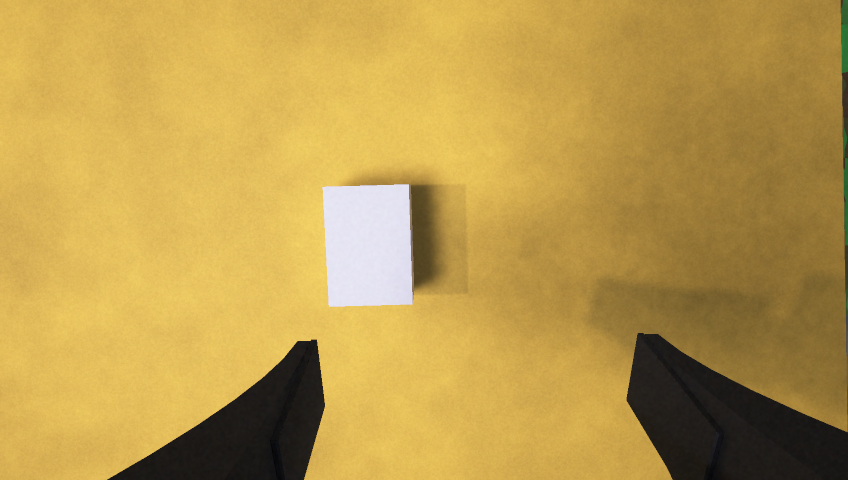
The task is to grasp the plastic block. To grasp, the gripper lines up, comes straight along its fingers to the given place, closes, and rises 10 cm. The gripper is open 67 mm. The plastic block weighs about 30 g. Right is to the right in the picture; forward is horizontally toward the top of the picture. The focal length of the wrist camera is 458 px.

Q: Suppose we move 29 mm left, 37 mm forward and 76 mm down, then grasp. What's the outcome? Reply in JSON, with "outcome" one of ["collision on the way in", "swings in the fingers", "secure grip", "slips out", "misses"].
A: {"outcome": "secure grip"}

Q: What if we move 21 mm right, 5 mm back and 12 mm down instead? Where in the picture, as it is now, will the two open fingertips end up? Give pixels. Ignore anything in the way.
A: [420, 371] and [695, 365]

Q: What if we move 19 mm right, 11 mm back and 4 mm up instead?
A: [408, 434] and [729, 428]

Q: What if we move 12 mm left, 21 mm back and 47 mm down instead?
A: [318, 377] and [526, 373]

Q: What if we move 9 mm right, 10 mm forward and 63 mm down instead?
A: [388, 275] and [579, 271]

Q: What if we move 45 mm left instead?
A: [114, 372] and [423, 366]

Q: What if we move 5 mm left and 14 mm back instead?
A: [300, 434] and [605, 428]
